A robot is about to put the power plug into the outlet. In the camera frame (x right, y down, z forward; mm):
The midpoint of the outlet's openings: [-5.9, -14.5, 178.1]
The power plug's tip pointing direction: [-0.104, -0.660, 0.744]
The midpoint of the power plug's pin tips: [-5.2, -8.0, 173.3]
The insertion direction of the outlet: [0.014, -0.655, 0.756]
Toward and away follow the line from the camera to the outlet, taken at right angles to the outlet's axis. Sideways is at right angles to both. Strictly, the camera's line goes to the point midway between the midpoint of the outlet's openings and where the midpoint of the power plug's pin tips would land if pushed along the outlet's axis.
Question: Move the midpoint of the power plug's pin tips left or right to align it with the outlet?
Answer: left
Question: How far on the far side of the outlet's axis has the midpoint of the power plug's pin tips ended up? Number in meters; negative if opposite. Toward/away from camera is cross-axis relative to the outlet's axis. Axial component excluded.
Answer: +0.0017
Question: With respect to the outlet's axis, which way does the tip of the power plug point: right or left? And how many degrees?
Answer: 6.8° left
